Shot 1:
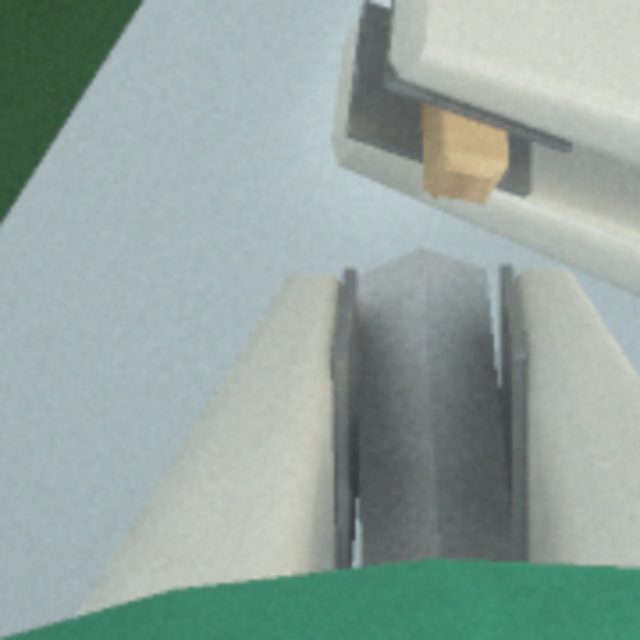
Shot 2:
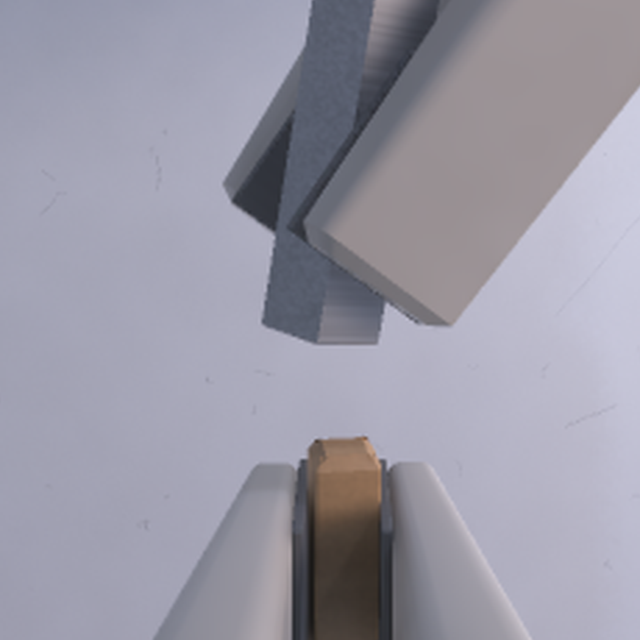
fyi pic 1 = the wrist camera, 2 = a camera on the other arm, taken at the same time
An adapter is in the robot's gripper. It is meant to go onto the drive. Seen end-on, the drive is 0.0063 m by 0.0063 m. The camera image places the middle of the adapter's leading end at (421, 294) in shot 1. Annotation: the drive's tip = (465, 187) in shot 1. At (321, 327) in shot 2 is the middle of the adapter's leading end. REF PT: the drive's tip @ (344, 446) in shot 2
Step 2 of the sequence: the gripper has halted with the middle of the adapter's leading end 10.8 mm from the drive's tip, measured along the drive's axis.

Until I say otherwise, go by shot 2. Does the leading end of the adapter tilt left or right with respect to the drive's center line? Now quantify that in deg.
9° left
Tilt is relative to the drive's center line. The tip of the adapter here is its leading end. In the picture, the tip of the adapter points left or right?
left
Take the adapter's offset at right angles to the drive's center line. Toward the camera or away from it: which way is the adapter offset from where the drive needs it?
Away
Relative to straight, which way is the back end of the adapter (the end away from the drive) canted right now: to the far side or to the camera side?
Far side
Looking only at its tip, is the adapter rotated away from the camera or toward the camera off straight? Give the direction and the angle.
Toward the camera, 2°
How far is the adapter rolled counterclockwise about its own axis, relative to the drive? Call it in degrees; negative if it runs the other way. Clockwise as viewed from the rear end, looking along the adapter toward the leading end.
18
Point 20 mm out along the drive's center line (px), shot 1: (472, 387)
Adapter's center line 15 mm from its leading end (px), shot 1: (430, 442)
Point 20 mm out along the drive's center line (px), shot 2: (347, 242)
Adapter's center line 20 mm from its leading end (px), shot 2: (356, 121)
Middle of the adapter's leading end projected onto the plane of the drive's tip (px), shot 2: (321, 432)
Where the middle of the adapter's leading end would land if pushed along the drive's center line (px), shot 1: (421, 192)
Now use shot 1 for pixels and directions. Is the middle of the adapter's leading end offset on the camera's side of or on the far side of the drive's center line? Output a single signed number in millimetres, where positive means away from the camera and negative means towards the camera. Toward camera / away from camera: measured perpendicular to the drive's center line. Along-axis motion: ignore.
0.5
